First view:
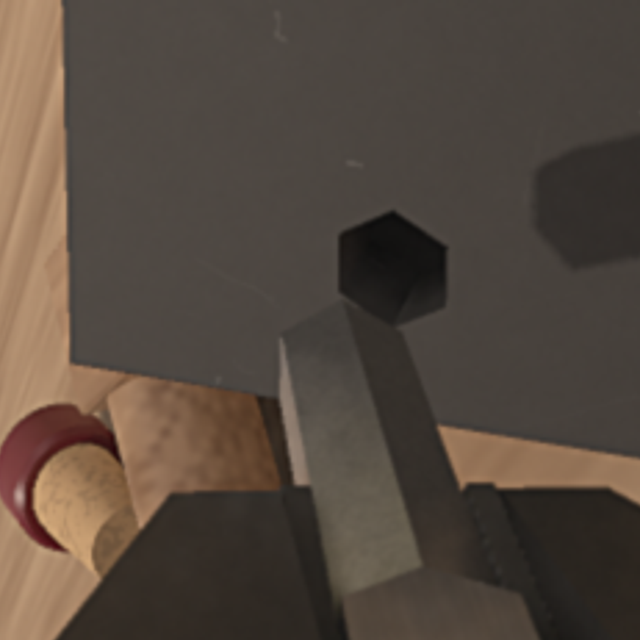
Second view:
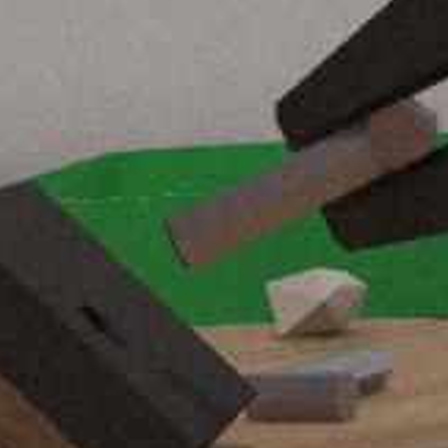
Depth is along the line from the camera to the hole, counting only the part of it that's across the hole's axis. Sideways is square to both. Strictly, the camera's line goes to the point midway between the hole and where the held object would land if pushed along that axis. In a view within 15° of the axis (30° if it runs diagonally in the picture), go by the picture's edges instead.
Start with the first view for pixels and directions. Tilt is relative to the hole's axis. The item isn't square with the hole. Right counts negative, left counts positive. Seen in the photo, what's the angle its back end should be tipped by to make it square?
18°
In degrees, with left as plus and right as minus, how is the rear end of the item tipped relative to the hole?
-18°
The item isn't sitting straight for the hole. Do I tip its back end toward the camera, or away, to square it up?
Away
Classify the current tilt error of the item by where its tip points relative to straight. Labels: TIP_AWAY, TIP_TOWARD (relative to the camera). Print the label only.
TIP_AWAY
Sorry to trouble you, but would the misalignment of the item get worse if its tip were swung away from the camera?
Yes
